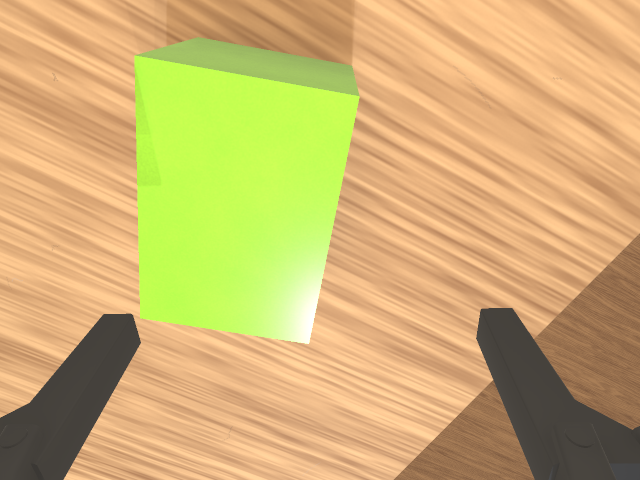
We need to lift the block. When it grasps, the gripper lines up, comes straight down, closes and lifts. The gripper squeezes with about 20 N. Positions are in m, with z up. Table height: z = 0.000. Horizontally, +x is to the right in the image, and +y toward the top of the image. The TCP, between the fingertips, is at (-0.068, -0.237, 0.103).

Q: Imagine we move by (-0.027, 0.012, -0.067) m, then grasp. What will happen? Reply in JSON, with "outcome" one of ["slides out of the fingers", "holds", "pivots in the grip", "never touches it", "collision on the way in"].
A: {"outcome": "holds"}

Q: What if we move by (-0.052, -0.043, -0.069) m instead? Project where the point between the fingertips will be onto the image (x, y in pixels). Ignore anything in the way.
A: (199, 301)

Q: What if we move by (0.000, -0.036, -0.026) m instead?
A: (310, 361)

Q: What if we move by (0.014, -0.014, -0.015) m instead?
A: (354, 333)

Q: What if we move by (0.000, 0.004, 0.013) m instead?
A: (301, 349)

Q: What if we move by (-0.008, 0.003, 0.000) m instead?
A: (272, 318)

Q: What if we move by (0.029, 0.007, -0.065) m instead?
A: (391, 205)

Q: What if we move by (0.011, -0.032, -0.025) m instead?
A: (341, 353)
